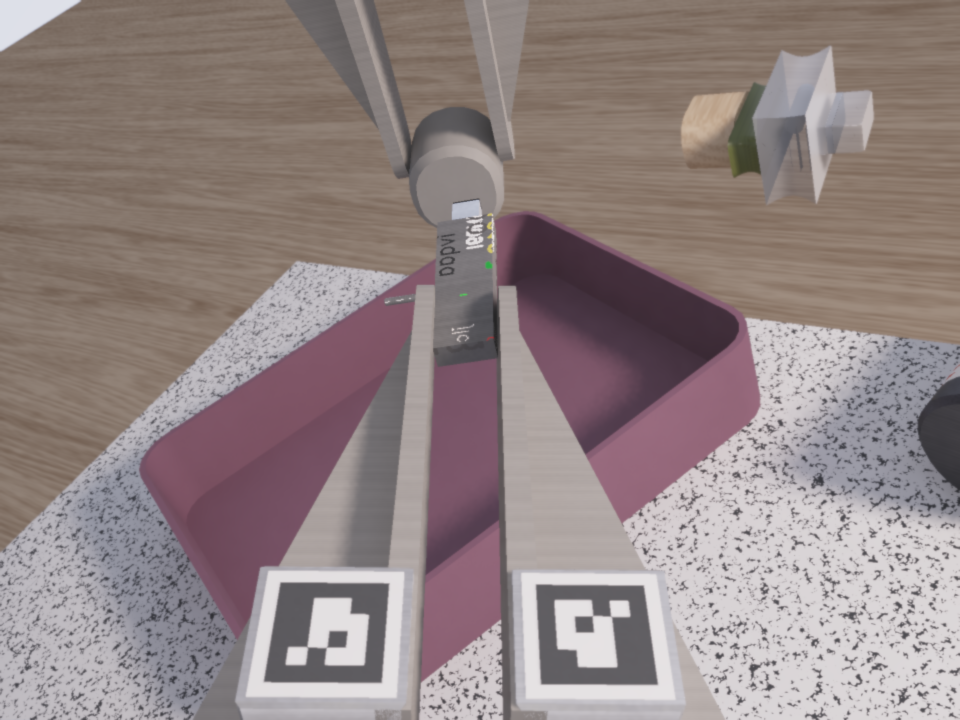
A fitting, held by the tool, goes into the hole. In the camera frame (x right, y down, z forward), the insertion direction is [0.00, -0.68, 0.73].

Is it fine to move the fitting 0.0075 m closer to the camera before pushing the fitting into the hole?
No. That move goes the wrong way. Move the fitting 0.0075 m farther from the camera. Then slide it straight in.
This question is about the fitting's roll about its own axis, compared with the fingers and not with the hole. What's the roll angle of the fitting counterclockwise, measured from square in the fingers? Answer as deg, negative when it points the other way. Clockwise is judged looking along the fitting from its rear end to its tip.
12
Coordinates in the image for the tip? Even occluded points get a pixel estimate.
(467, 207)
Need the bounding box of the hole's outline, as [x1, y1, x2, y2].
[452, 198, 482, 214]
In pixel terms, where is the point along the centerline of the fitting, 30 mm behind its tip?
(465, 313)
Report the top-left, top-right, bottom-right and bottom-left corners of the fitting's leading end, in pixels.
(452, 203), (479, 199), (481, 210), (455, 214)
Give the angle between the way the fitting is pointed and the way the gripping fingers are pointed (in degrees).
0 degrees
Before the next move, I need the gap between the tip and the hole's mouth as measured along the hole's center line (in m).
0.0113 m
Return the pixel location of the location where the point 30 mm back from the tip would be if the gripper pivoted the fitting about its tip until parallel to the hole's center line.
(465, 314)
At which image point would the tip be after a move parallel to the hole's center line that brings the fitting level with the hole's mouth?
(467, 173)
